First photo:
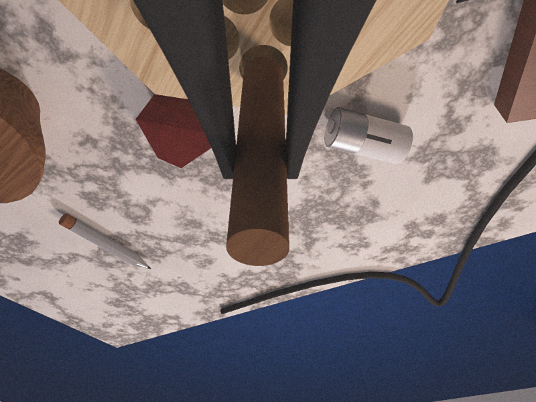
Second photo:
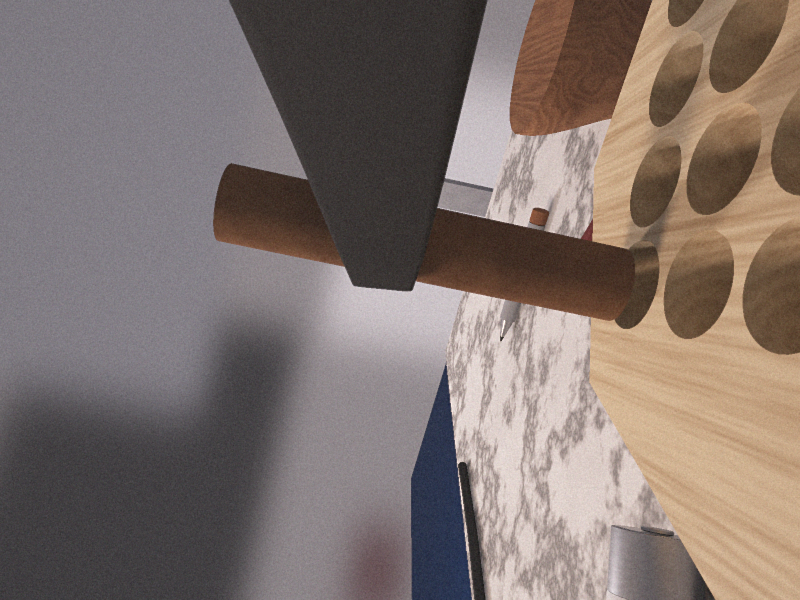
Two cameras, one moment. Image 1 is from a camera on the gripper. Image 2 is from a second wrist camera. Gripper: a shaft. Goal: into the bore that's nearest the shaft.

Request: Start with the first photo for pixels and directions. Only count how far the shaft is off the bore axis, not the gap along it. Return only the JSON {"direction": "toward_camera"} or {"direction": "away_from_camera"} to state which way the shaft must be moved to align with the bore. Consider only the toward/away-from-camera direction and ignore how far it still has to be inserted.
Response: {"direction": "toward_camera"}

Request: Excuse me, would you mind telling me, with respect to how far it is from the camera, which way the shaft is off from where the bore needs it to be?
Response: Too far from the camera
